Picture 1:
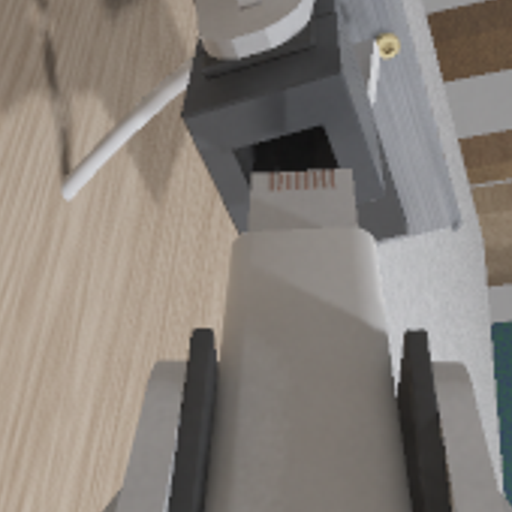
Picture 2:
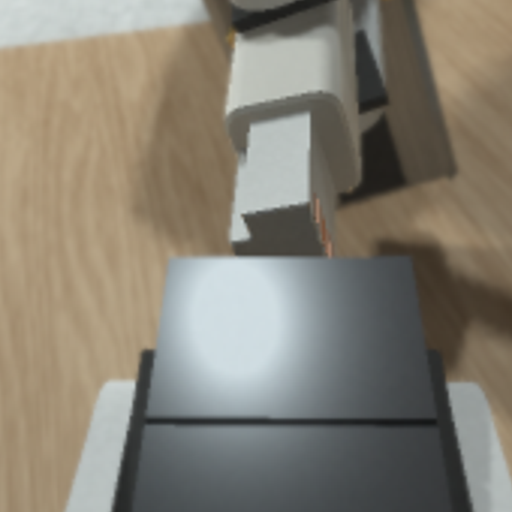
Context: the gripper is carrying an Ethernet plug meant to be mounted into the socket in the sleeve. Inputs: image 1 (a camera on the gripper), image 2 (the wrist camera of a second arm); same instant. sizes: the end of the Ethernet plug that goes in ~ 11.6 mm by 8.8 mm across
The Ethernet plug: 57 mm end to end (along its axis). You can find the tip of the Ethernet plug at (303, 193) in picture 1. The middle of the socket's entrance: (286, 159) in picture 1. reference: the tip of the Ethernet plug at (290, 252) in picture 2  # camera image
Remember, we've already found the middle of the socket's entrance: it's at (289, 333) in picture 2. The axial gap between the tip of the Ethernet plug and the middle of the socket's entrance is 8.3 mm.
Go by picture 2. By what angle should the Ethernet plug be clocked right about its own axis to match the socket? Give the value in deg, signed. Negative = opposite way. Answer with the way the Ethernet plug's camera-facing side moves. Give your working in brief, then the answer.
Across its tip, its midline runs from (247, 259) to (334, 244)
Matched to the socket, that would run from (245, 251) to (335, 252)
So it's rolled about 15° left
Final answer: 15
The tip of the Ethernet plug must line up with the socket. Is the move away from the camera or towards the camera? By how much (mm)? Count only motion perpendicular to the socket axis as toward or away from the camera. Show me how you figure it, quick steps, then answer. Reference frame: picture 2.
Picture 2: tip at (290, 252), socket at (289, 333)
Picture 1: tip at (303, 193), socket at (286, 159)
Let g be the gap along the axis, d the offset away from picture 2's camera, and s the offset to the right in picture 2
s ≈ 0.1 mm
In picture 2 it looks 7.8 mm out along the axis: 0.77 g - 0.63 d = 7.8
In picture 1 it looks 2.1 mm across the axis (right is positive): -0.94 d - 0.34 s = 2.1
Solving: g = 8.3 mm, d = -2.3 mm
Final answer: away, 2.3 mm
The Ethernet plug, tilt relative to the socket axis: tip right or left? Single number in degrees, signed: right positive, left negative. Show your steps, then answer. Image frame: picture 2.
Tip at (290, 252)
30 mm back along its center line: (297, 78)
If it were straight, that would be at (289, 81)
The difference has a component of 7.8 px right
At about 8.02 px/mm, that's 7.8 / 8.02 = 1.0 mm
Its tail end leans asin(1.0 / 30) = 2° that way, so its tip points left
Final answer: -2
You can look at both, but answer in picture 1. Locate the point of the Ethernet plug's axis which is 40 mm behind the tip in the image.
(309, 487)
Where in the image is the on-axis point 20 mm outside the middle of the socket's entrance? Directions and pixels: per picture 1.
(284, 265)
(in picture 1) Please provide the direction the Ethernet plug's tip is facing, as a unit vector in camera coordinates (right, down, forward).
[0.01, -0.55, 0.84]
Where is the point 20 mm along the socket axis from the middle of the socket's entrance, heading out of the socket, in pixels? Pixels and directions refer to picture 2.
(288, 190)
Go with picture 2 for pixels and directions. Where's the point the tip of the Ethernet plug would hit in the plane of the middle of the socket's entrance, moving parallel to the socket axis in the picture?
(290, 316)
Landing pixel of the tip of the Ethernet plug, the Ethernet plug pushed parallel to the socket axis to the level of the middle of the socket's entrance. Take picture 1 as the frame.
(302, 153)
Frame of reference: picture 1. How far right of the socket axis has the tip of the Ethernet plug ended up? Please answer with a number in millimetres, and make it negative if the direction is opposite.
2.1
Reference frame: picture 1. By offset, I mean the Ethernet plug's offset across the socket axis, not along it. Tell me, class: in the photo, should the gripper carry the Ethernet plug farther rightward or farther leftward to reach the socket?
It should carry it farther leftward.
